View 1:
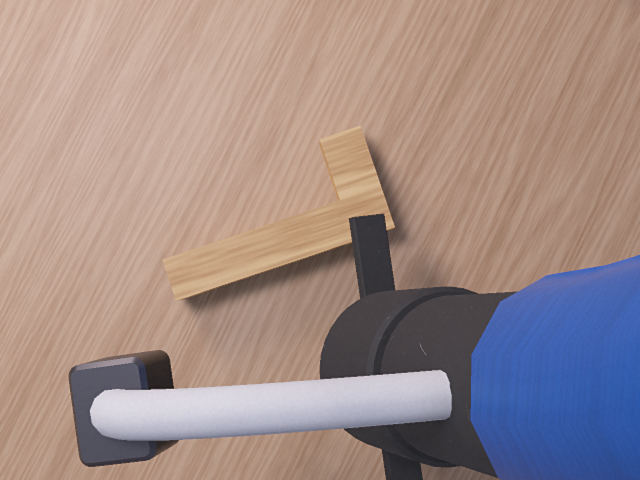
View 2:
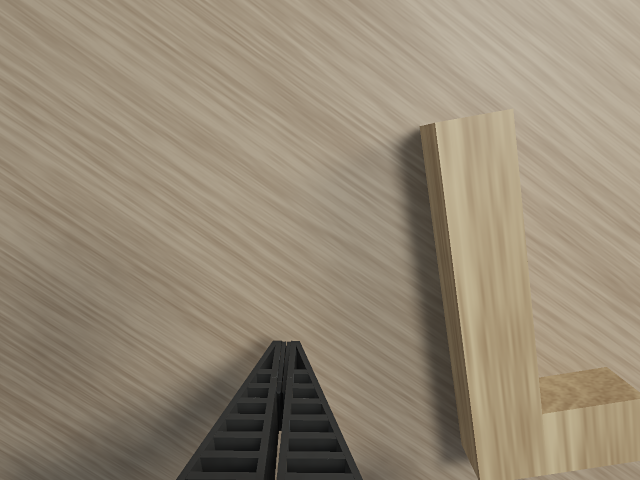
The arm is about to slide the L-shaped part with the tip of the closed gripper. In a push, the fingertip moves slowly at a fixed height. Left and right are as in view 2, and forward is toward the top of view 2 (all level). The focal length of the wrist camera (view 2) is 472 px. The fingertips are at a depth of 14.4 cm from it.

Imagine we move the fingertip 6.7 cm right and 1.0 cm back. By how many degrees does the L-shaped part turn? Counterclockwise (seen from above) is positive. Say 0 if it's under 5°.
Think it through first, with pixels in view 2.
The push goes from (287, 359) to (505, 389).
In view 2, it goes mostly right.
The center of mass is at (505, 327).
The push's line passes below the center of mass.
Pushing right, below the center of mass, turns it counterclockwise.
Answer: 17

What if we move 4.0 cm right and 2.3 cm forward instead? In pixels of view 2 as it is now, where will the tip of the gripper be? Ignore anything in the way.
(422, 288)

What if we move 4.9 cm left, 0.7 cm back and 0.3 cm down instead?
(132, 374)

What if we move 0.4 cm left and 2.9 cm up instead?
(260, 411)
